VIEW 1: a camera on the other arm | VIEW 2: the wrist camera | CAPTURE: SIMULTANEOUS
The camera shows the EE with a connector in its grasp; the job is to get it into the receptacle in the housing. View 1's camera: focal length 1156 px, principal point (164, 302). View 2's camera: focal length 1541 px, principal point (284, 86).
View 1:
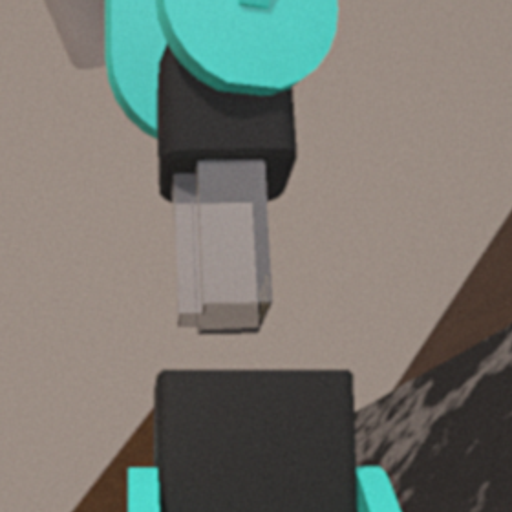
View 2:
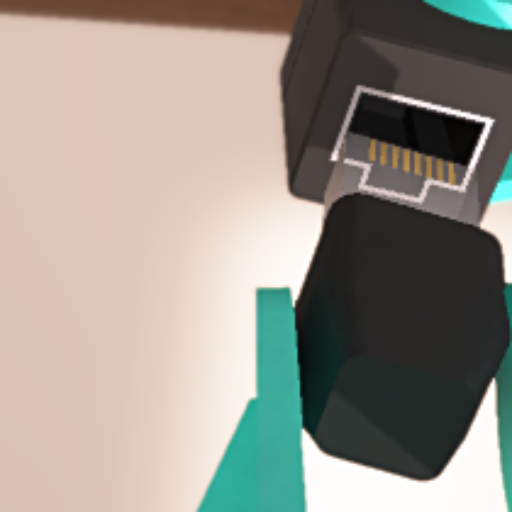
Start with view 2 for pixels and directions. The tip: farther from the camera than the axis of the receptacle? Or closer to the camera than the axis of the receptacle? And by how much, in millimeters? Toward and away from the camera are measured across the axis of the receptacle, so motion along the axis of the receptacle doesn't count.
Farther, 0.3 mm
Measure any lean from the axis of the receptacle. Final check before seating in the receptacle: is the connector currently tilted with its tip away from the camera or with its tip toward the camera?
It is tilted with its tip 2° away from the camera.
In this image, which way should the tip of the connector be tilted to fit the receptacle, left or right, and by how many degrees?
Left, 6 degrees
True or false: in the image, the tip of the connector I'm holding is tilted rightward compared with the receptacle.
True
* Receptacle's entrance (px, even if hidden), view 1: (246, 378)
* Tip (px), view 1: (233, 320)
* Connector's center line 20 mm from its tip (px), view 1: (223, 136)
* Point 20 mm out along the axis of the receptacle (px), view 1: (243, 181)
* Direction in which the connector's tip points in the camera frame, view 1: [0.03, 0.96, -0.27]
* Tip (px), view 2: (399, 180)
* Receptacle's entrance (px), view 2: (411, 139)
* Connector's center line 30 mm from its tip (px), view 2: (394, 399)
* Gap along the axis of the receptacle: 6.0 mm
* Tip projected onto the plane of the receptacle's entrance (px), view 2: (393, 146)
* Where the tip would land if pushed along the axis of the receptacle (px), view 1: (233, 380)
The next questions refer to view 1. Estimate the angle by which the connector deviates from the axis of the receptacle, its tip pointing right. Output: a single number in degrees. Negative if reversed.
2
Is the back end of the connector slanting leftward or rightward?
It slants leftward.
